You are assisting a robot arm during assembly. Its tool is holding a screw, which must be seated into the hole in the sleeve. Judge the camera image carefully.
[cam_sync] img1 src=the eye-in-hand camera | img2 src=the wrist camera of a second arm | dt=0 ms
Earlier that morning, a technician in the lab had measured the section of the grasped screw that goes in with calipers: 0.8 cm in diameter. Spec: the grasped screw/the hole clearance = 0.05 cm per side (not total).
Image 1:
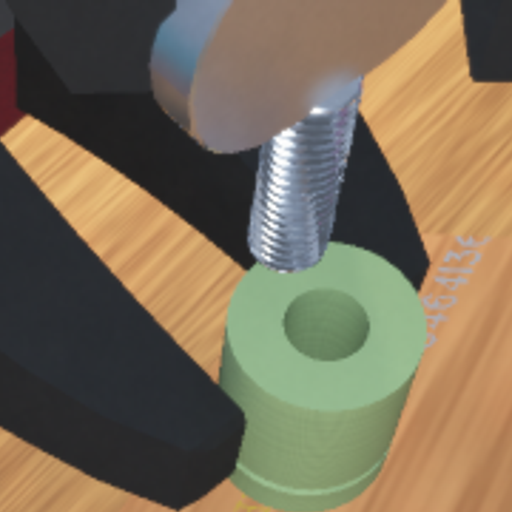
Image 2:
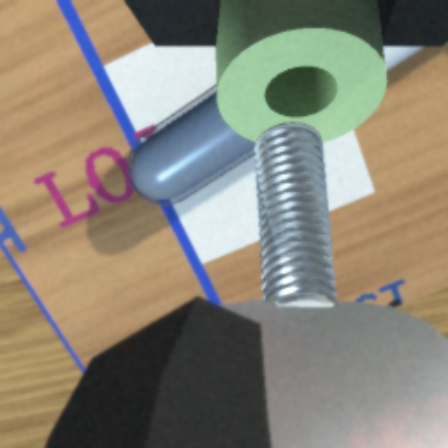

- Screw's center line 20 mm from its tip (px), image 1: (314, 99)
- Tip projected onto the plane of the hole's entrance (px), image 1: (274, 311)
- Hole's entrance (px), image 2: (300, 92)

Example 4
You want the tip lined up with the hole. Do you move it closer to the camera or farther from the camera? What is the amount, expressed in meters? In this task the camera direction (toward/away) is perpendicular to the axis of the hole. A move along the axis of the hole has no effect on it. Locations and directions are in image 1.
0.0004 m closer
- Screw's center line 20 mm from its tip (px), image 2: (299, 293)
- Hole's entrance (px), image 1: (326, 324)
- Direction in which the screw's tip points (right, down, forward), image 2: [0.00, -0.92, 0.40]
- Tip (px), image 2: (288, 143)
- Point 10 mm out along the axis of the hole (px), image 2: (306, 157)
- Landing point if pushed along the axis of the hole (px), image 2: (282, 64)
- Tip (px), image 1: (287, 242)

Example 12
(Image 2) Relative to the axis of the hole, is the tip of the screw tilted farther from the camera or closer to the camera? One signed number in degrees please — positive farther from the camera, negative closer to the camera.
0
